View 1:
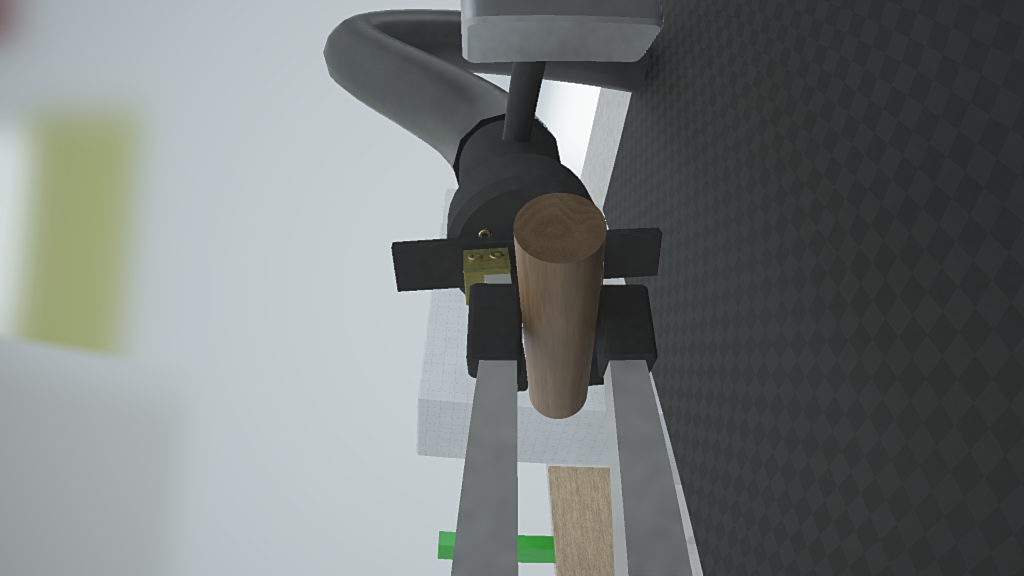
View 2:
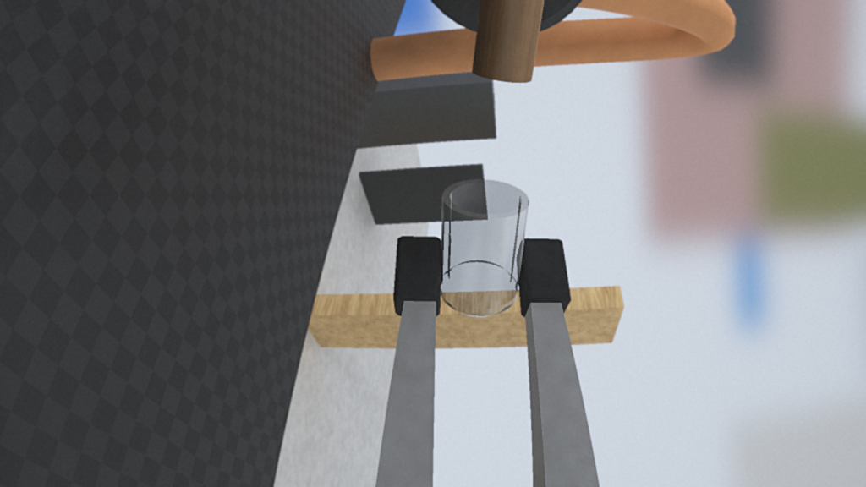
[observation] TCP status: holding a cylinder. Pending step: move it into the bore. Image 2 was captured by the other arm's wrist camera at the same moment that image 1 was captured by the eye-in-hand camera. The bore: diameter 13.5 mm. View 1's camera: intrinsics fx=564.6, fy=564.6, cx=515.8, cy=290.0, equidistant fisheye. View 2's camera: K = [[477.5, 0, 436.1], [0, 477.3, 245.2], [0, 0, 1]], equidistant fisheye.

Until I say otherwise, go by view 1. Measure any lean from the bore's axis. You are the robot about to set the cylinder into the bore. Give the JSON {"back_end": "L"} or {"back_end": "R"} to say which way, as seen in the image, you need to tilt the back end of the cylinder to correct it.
{"back_end": "R"}
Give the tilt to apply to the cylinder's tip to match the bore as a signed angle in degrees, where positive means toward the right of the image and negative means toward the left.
-4.3°
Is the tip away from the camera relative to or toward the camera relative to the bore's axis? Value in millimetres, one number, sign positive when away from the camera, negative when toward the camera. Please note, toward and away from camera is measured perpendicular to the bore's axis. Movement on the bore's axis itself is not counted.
-22.7
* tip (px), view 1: [558, 392]
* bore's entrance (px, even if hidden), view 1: [558, 343]
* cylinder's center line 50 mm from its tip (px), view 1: [559, 253]
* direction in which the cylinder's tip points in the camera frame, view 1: [0.06, 0.56, 0.82]
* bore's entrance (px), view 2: [485, 197]
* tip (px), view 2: [501, 75]
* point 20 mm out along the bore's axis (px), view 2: [492, 93]
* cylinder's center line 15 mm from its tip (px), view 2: [511, 7]
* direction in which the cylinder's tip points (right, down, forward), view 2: [-0.09, 0.84, 0.54]
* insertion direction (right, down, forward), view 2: [-0.02, 0.84, 0.54]
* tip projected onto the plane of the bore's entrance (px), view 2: [496, 154]
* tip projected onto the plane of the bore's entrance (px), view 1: [551, 421]
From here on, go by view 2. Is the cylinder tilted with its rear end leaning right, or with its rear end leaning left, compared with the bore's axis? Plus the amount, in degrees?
right, 4.4 degrees
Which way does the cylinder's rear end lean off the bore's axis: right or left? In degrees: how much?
right, 4.4 degrees
